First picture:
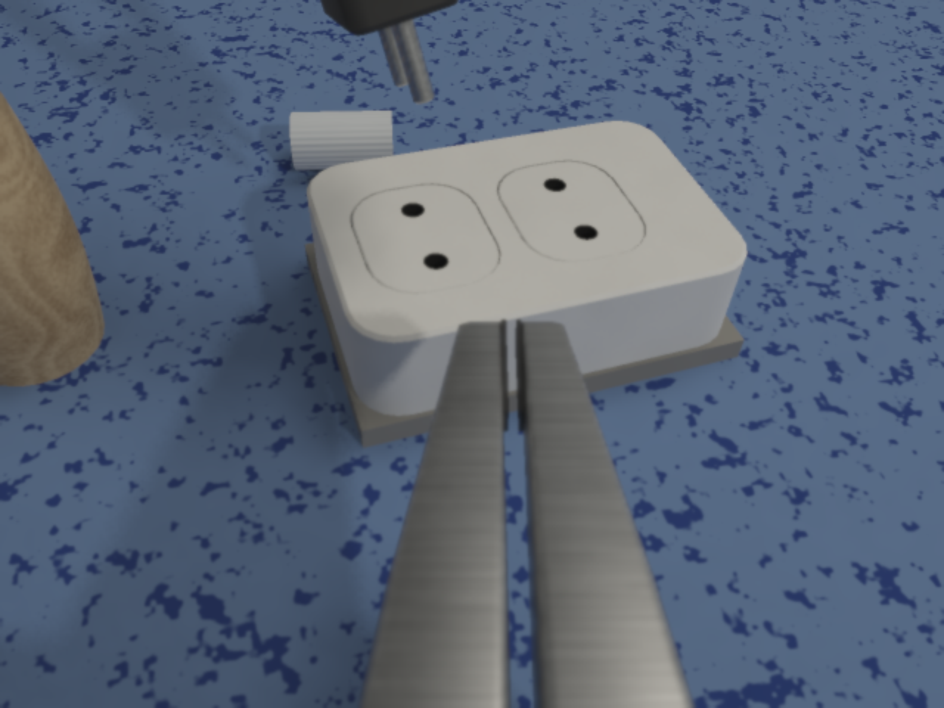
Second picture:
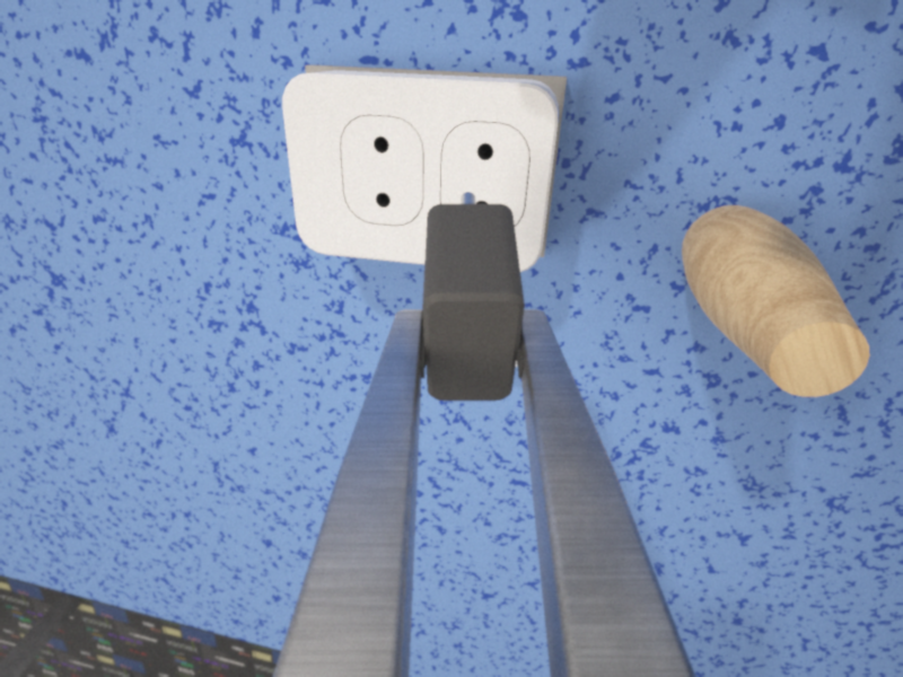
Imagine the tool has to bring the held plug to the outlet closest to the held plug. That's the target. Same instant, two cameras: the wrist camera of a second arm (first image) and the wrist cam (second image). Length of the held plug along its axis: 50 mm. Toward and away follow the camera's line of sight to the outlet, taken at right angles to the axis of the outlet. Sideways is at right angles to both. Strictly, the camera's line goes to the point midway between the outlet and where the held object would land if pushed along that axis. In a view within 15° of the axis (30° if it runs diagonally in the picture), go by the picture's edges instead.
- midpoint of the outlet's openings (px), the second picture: x=483, y=180
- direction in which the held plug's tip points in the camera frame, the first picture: [0.25, 0.81, 0.53]

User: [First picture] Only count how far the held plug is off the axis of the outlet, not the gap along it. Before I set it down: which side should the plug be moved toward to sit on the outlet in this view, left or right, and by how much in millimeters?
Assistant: Right, 1.5 millimeters

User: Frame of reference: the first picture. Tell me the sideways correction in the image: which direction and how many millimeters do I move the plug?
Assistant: Right, 1.5 mm
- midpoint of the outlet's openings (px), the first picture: x=424, y=234
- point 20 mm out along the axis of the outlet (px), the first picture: x=422, y=160

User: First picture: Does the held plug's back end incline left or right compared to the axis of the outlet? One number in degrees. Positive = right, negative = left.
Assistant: -15

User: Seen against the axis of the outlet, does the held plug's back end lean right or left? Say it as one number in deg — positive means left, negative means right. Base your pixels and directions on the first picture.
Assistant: 15
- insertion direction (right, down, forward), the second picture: [0.19, -0.48, 0.86]
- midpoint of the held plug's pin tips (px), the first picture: x=414, y=92
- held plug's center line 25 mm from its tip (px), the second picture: x=469, y=283

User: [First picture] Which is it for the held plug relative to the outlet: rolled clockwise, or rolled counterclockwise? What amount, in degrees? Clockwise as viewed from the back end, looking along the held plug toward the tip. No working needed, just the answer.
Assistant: 0 deg

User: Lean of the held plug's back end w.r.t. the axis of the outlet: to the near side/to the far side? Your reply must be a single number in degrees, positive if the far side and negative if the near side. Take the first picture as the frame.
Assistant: 16

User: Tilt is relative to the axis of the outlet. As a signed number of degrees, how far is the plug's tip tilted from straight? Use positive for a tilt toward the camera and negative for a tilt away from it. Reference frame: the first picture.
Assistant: +16°
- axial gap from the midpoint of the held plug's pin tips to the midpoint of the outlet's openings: 32.4 mm
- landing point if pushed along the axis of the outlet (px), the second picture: x=482, y=198
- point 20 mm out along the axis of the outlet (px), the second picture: x=474, y=194
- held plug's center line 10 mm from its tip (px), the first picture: x=399, y=41

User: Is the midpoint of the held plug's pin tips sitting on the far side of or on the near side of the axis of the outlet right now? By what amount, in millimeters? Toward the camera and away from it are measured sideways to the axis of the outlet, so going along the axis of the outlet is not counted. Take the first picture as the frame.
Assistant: 5.7 mm to the far side

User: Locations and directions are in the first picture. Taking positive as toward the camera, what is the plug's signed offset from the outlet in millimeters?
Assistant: -5.7 mm
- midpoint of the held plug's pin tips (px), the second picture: x=467, y=225
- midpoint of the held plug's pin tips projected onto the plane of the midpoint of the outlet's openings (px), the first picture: x=417, y=219
